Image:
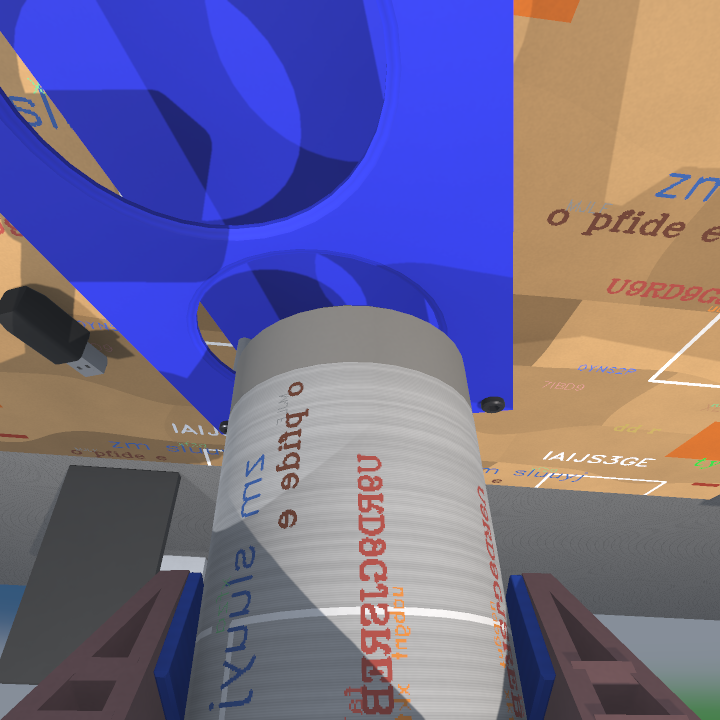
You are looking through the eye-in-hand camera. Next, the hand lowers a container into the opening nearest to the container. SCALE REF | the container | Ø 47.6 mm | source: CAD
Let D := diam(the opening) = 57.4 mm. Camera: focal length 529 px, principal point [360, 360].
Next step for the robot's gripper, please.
Tilt the container's rear end 2.6° to the left and 3.3° away from the viewer, pivoting on its leading end. Shift the container 8 mm to the left and 8 mm away from the viewer. Then slide it straight in.
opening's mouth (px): [318, 343]
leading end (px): [350, 375]
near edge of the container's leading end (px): [358, 305]
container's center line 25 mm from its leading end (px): [352, 485]
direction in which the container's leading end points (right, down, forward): [-0.02, -0.80, 0.61]
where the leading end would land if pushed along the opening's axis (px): [353, 325]
